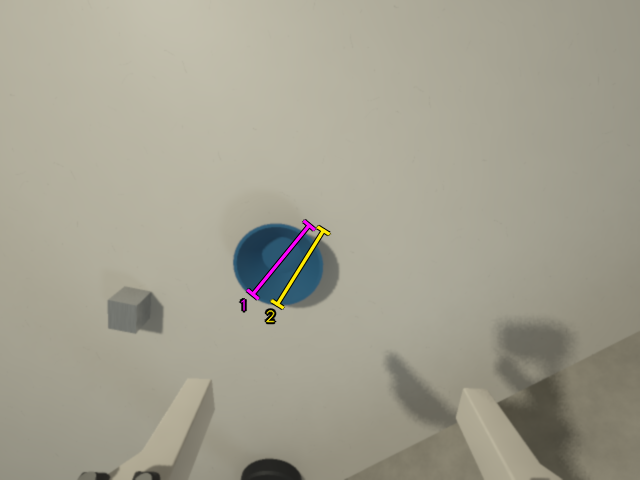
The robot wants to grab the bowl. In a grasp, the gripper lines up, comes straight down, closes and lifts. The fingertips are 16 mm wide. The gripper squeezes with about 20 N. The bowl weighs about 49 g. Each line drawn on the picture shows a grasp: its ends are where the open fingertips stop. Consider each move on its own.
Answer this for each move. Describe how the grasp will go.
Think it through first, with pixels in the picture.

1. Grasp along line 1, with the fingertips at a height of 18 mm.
Open fingertips: (252, 294) and (309, 225)
Way in: clear.
The fingers overlap it by 15 mm from their tips.
Width at the pads: 88 mm
Once gripped, the pads press on it head-on.
Weight: about 49 g
Center of mass: (280, 259), 1 mm horizontally from the middle of where it's gripped
The pads can hold that.
Answer: It's held firmly, and lifts cleanly.

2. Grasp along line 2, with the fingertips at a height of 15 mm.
Open fingertips: (277, 304) and (323, 230)
Way in: clear.
The fingers overlap it by 18 mm from their tips.
Width at the pads: 82 mm
Once gripped, the pads press on it about 20° from head-on.
Weight: about 49 g
Center of mass: (280, 259), 23 mm horizontally from the middle of where it's gripped
The pads can hold that.
Answer: It's held firmly, and lifts cleanly.
